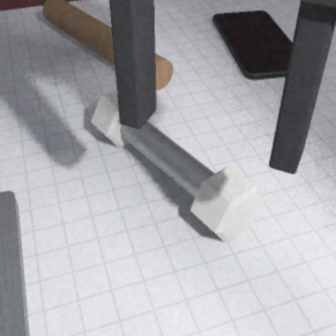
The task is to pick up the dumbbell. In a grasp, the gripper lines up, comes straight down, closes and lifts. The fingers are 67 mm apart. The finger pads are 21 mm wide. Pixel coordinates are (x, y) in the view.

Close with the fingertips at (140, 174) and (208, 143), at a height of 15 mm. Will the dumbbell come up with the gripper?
Yes.
